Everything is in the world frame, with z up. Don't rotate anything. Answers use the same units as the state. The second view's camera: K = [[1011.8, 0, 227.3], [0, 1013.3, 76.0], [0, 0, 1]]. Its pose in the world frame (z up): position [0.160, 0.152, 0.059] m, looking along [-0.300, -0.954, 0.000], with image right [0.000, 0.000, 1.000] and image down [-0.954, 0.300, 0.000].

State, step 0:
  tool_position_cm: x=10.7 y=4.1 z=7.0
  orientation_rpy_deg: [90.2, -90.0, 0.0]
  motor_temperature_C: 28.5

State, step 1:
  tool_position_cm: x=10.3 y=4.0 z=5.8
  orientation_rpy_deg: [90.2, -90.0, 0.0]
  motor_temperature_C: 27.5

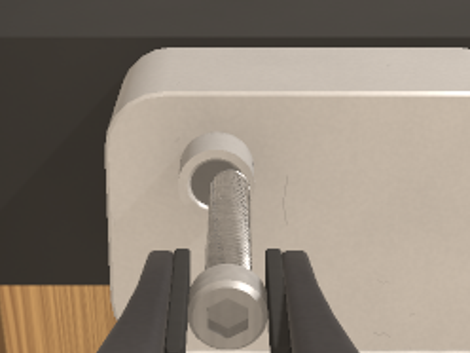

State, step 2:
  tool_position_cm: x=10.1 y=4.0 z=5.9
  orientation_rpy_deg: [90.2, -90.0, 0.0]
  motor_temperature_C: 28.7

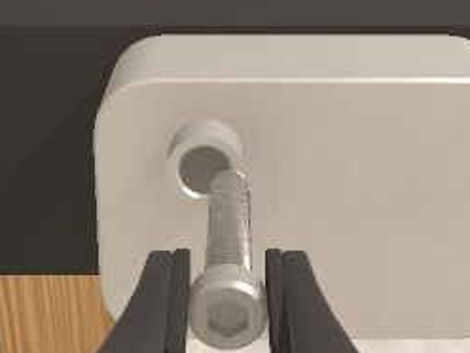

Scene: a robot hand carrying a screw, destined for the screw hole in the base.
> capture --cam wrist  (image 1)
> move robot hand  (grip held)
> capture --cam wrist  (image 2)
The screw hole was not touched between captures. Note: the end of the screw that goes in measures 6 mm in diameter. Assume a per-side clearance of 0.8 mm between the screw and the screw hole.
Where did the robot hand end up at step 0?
x=10.7 y=4.1 z=7.0
